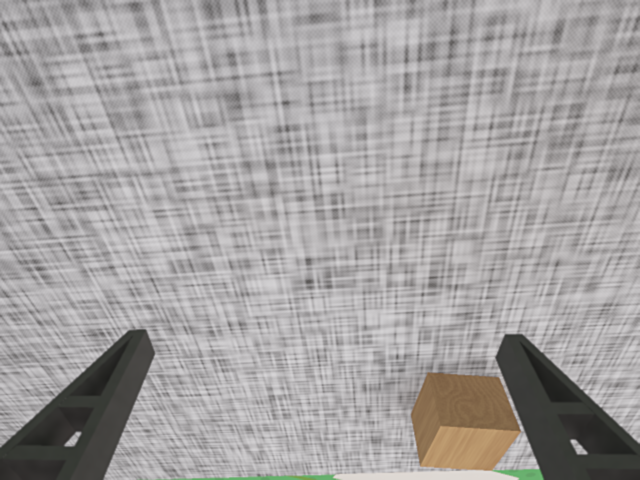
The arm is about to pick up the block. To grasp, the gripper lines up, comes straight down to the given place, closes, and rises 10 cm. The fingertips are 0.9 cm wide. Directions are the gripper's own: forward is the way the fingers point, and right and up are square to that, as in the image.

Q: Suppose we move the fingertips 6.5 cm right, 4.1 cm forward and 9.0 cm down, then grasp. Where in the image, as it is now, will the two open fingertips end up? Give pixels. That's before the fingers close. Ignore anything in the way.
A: (378, 402) and (560, 404)

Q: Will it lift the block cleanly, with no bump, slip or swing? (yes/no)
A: yes

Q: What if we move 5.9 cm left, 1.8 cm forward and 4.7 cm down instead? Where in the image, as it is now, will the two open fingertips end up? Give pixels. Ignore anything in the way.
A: (33, 387) and (271, 391)
